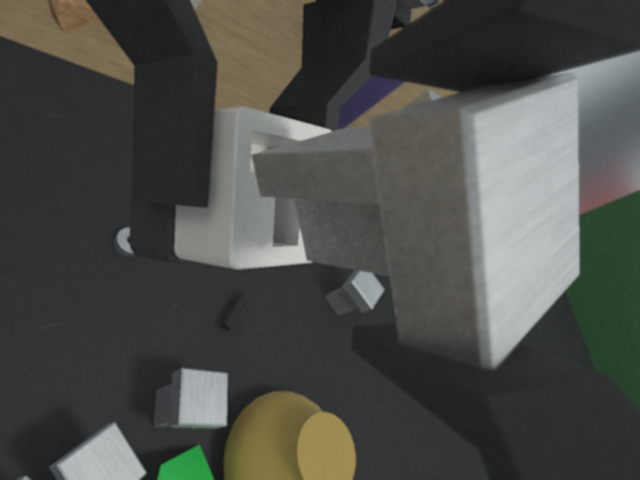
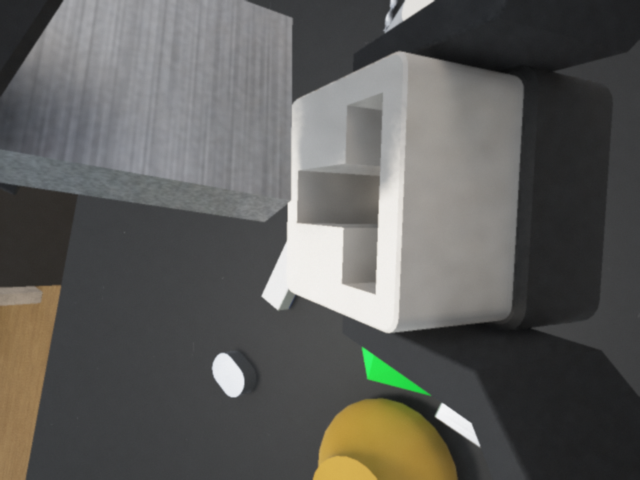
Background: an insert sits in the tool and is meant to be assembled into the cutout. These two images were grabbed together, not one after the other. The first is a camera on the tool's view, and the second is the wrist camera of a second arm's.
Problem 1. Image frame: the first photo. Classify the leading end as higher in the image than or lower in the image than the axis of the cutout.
Lower
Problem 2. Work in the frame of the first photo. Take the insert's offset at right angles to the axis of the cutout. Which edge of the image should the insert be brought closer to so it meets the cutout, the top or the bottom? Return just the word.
top
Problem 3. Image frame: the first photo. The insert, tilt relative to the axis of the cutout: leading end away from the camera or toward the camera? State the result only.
Away
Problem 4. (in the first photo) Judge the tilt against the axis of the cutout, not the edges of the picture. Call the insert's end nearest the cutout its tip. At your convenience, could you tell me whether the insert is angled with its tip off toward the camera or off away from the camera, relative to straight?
Away
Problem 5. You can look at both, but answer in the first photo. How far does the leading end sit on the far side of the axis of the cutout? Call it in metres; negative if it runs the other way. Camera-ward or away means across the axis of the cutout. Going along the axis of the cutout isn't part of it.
-0.006
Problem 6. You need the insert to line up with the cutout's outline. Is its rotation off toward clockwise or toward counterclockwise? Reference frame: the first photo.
It's off toward counterclockwise.
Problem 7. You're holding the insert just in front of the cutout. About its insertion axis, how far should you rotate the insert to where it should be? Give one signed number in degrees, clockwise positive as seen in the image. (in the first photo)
+19°
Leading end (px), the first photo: (309, 199)
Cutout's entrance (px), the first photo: (288, 193)
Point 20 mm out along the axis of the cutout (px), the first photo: (361, 196)
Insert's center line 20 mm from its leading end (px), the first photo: (387, 203)
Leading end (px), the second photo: (255, 147)
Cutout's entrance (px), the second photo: (331, 196)
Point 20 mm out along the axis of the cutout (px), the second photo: (193, 190)
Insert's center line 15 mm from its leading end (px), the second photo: (140, 122)
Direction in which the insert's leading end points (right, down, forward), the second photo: [0.89, 0.12, 0.45]
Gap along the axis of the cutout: 0.011 m
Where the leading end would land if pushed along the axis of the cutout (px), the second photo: (328, 154)
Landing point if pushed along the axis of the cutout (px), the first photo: (269, 197)
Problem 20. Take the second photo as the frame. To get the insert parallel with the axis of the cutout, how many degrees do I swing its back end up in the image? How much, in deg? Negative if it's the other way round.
-7
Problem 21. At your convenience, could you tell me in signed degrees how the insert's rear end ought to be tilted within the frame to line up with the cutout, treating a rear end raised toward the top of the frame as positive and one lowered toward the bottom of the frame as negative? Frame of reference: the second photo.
-7°
